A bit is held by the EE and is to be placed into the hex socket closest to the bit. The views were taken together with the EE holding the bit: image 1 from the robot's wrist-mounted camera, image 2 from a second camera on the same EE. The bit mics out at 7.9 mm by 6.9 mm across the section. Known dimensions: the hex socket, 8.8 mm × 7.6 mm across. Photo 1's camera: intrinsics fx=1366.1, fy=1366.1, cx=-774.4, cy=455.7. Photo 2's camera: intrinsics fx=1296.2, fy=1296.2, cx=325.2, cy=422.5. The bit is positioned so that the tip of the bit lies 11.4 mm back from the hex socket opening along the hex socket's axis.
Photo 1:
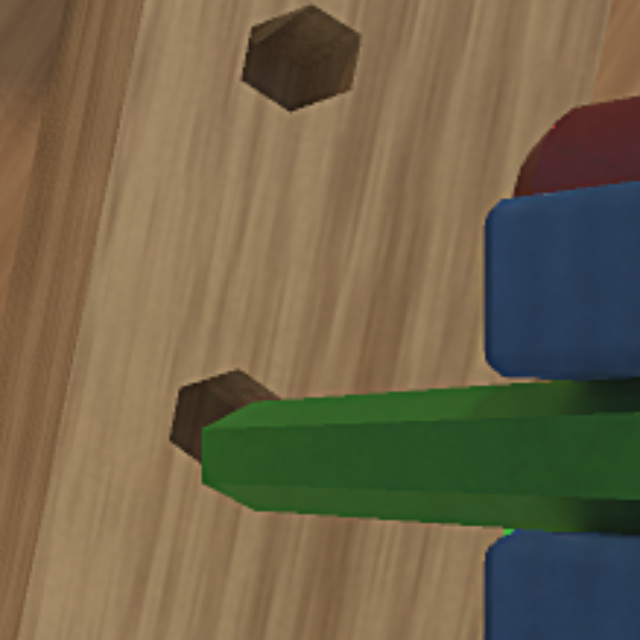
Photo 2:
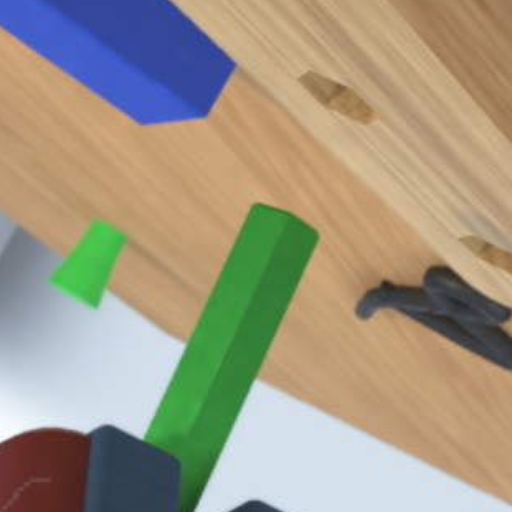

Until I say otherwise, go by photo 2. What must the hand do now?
Swing the bit's rear end 5° to the left and 4° further from the camera, pivoting on its tip. Roll it 11° clockwise, as seen from its rear end. Shift the bit 1 mm to the left and 4 mm nearer to the camera. Then guide it straight in.
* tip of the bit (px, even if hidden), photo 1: (250, 456)
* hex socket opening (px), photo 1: (228, 422)
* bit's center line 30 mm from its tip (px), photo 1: (569, 456)
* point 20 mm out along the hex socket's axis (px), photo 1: (353, 404)
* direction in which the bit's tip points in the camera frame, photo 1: [0.19, 0.00, 0.98]
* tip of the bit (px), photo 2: (285, 220)
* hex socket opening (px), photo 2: (338, 98)
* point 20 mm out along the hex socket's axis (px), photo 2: (230, 287)
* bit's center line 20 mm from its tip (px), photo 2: (196, 414)
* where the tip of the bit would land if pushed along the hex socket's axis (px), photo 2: (344, 116)
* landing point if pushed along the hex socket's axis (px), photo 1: (189, 461)
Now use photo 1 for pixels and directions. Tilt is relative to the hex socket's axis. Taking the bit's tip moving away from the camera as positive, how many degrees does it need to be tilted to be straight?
5°
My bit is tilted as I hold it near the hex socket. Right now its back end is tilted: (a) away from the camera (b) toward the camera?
a
